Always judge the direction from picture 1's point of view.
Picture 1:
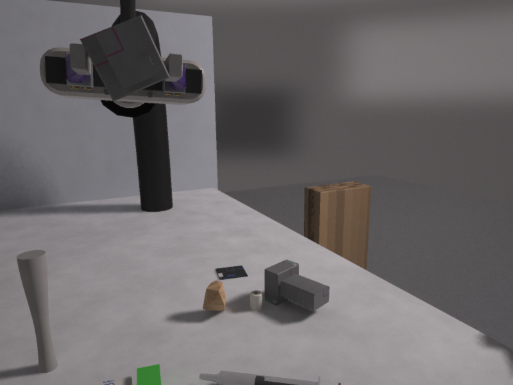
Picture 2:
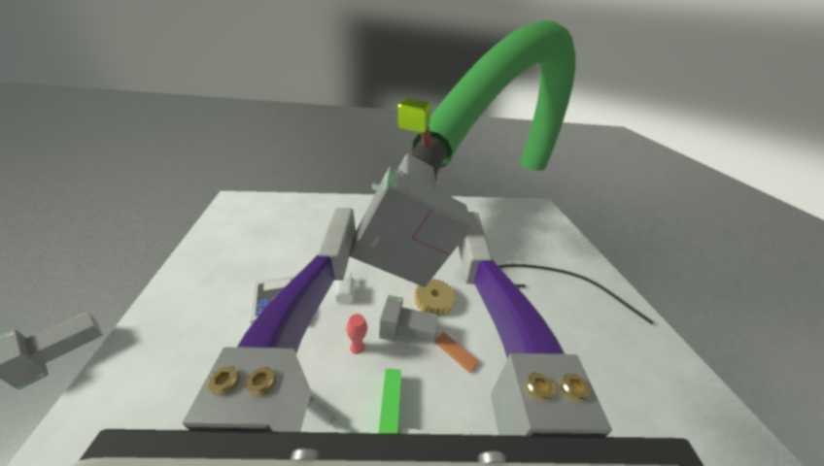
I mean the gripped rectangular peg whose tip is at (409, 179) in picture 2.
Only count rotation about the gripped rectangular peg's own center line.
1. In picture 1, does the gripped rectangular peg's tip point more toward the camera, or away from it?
toward
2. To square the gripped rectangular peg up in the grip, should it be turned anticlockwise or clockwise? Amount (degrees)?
clockwise, 26.8°
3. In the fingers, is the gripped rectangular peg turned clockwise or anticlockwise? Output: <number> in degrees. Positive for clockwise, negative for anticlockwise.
-26.8
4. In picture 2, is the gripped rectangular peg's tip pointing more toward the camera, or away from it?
away
